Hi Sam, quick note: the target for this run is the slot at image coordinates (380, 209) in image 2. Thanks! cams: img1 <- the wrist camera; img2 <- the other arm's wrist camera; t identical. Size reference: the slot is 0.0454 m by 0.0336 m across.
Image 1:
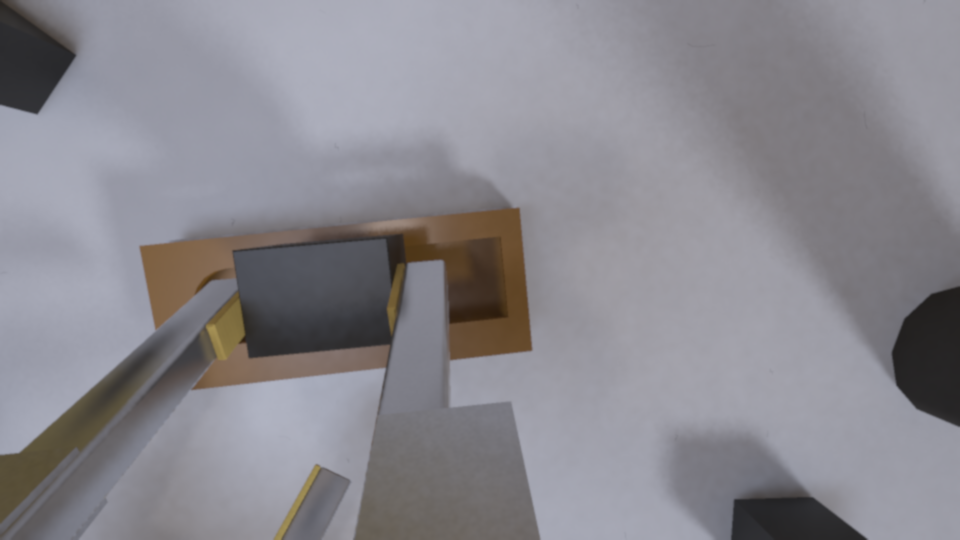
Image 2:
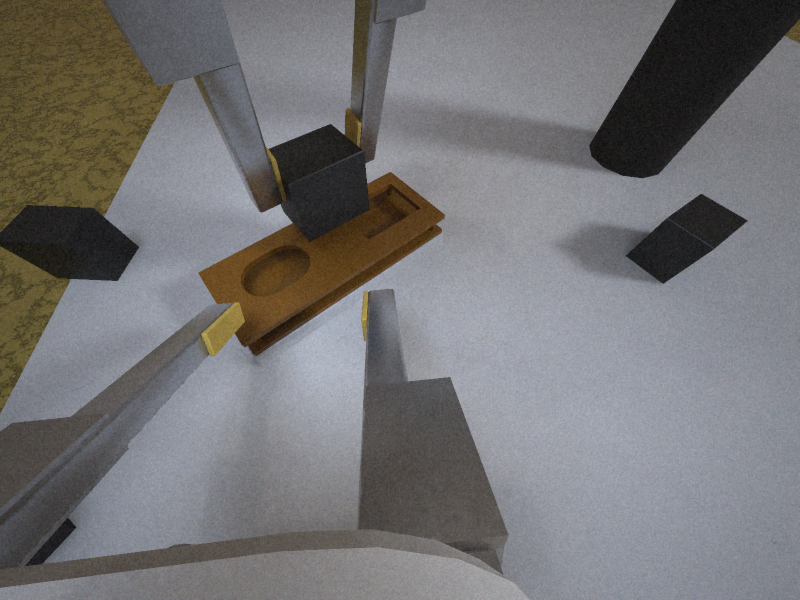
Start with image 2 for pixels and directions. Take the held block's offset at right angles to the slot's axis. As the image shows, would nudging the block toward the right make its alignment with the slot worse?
No

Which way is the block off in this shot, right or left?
It's off to the left.

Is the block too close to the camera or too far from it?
Too close

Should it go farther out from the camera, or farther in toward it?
Farther out from the camera, 11.7 mm.

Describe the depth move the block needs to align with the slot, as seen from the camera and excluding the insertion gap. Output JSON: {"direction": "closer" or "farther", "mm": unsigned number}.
{"direction": "farther", "mm": 11.7}
